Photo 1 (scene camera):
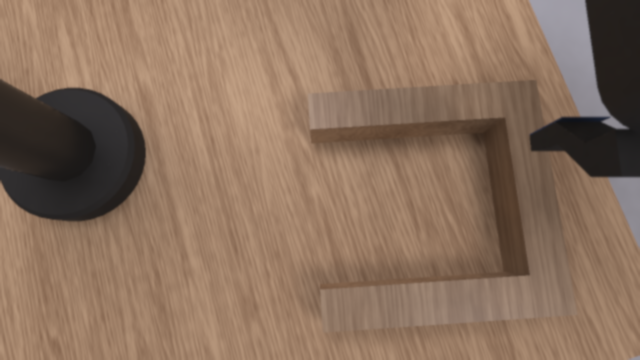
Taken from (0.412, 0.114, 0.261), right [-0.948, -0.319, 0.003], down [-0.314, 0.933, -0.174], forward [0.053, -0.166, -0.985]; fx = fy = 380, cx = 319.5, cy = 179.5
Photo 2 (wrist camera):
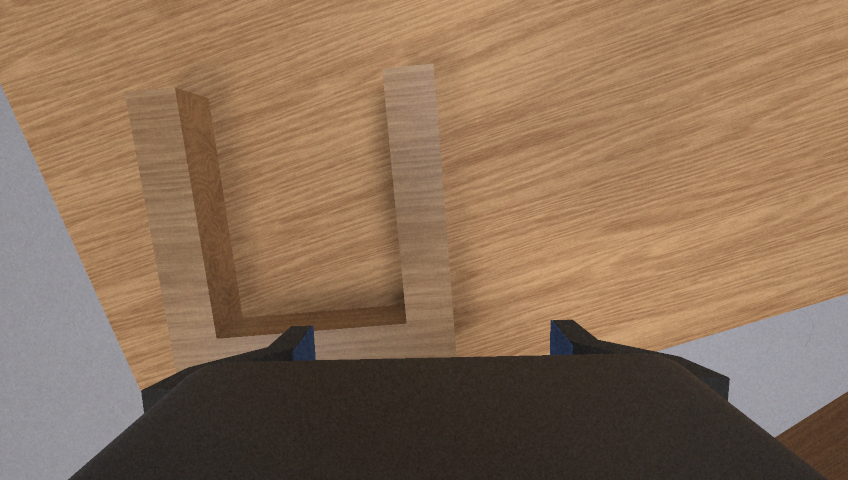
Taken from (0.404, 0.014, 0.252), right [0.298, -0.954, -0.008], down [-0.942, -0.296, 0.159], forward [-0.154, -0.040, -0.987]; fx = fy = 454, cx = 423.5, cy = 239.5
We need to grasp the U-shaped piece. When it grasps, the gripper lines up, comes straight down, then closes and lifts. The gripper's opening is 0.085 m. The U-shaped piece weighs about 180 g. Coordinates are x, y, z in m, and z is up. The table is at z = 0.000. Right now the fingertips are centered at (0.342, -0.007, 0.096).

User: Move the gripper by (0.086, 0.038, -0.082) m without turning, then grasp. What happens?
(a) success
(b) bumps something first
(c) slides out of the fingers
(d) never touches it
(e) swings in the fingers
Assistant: a

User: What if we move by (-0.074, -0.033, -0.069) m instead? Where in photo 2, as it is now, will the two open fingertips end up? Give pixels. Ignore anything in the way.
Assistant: (369, 441) and (526, 437)
